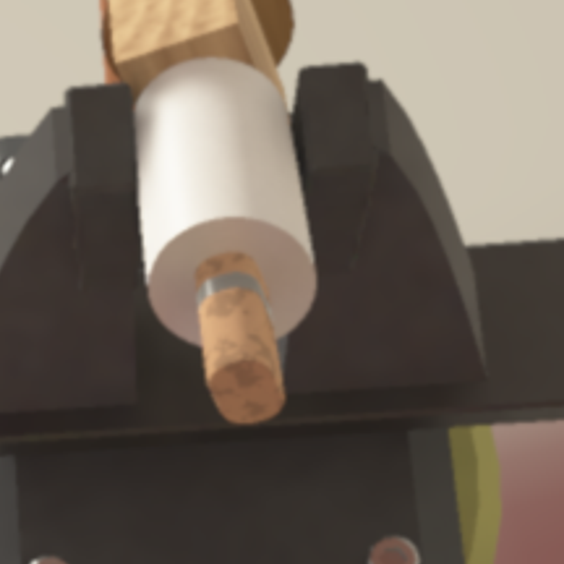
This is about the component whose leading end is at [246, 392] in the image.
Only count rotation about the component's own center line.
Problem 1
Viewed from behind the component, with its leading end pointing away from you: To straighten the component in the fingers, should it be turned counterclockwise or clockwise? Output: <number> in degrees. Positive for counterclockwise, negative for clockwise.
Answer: 17
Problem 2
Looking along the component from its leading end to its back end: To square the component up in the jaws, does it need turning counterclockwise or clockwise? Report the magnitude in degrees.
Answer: 17° clockwise
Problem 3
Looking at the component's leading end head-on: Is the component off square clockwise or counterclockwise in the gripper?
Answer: counterclockwise
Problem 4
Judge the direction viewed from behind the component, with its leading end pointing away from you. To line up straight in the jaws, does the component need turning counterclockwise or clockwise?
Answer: counterclockwise
